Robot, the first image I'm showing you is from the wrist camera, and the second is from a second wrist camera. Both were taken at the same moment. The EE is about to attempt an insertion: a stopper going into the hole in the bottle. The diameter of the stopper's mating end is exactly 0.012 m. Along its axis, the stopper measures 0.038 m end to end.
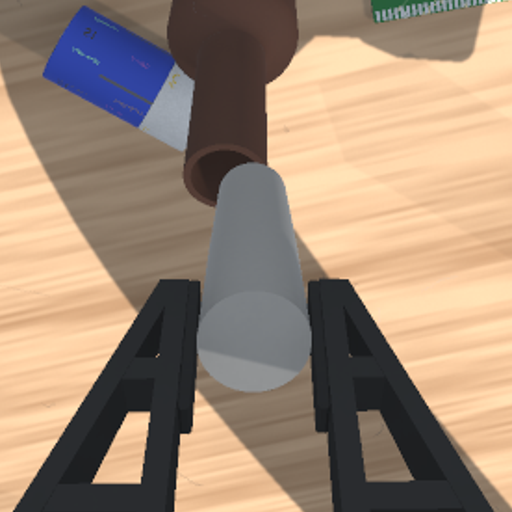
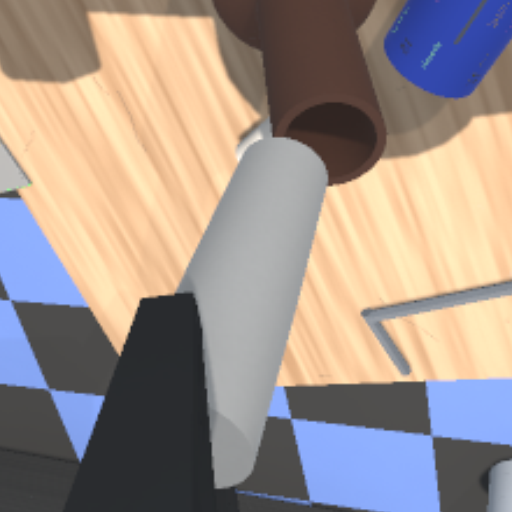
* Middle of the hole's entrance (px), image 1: x=225, y=177
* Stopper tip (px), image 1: x=252, y=194
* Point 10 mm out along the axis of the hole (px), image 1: x=223, y=217
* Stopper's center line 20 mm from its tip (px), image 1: x=253, y=257
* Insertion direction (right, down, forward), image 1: [-0.02, -0.54, 0.84]
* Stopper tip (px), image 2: x=283, y=173
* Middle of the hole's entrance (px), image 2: x=330, y=141
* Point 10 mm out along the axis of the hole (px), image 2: x=340, y=188
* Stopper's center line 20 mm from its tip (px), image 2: x=239, y=292
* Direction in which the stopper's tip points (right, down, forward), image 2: [0.29, -0.55, 0.78]
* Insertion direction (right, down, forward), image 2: [-0.02, -0.54, 0.84]
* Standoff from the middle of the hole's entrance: 1.16 cm
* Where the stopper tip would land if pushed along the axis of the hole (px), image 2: x=276, y=118
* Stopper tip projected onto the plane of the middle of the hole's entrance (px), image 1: x=252, y=148

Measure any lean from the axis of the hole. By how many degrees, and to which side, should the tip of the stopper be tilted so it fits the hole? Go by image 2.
18° to the left

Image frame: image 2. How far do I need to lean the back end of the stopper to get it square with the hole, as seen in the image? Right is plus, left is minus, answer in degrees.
18°

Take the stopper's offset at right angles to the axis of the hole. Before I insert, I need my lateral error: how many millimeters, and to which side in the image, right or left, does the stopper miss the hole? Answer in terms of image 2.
6.5 mm, left

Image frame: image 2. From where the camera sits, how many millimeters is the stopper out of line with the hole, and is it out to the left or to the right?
6.5 mm, to the left

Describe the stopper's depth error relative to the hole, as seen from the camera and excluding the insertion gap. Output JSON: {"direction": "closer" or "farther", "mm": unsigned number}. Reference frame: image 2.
{"direction": "closer", "mm": 5.1}

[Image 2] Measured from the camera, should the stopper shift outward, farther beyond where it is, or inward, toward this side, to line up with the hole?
Outward

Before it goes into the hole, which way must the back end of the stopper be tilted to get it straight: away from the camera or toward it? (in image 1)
The back end must be tilted 18° away from the camera.

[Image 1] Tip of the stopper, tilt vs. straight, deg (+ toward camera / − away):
-18°

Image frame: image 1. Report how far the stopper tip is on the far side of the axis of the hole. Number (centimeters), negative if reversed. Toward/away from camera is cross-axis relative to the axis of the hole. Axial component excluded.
-0.68
